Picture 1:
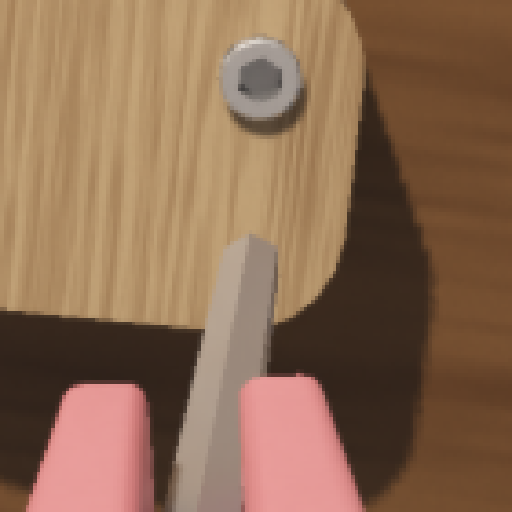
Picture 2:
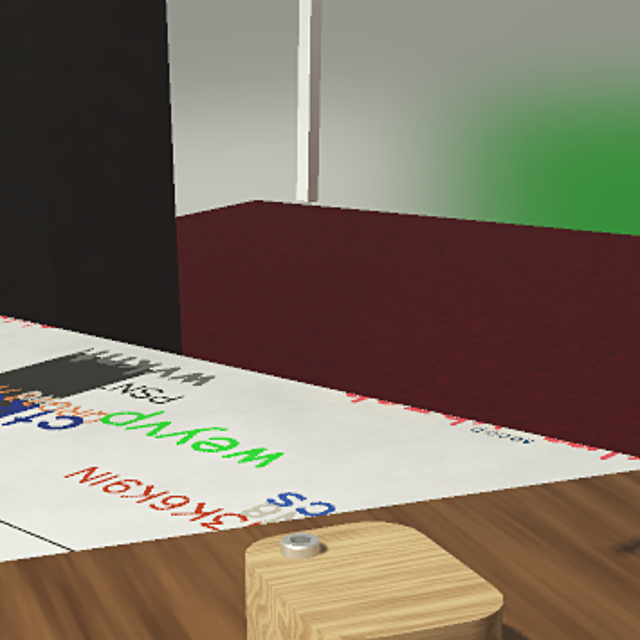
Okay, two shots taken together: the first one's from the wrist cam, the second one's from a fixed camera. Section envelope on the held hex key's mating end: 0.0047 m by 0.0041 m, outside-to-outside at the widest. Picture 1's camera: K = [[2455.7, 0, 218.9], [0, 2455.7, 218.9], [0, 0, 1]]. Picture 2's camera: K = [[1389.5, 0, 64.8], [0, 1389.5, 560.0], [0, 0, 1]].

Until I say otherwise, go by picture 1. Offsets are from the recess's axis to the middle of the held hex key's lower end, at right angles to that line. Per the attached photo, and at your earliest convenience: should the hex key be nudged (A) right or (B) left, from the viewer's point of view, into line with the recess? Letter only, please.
A

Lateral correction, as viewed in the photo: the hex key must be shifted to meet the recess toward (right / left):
Right

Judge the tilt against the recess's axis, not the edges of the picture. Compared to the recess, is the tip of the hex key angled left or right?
Right.

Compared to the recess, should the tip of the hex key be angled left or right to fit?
Left.

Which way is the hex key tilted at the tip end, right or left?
Right

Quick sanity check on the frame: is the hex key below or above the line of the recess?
Below

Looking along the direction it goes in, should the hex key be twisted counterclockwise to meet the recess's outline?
No.

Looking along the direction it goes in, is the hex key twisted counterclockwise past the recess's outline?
Yes.

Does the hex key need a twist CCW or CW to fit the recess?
It needs an 8° twist CW.
